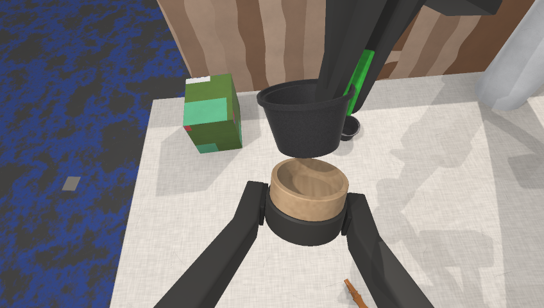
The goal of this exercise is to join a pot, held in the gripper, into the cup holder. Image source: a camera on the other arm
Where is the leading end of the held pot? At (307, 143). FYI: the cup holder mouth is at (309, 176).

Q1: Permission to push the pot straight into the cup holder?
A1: No. Tilt the pot's tail end 11° to the right, pivoting on its leading end. Move the pot 3.2 mm to the right and 6.3 mm toward the viewer. Then guide it straight in.

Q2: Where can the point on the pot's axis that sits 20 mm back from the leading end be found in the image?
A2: (305, 99)

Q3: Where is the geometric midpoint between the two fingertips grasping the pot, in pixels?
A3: (334, 109)

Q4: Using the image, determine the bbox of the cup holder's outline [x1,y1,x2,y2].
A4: [277, 159, 343, 196]

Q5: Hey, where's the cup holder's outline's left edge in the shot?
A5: (277, 170)

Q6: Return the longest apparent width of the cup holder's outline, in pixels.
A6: 67 px

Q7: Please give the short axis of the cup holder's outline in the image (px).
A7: 36 px

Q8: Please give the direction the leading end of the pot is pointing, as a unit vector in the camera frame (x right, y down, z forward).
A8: [0.12, 0.88, 0.45]

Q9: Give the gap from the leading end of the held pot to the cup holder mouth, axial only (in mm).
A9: 12.6 mm

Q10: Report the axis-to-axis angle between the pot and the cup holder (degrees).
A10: 11°
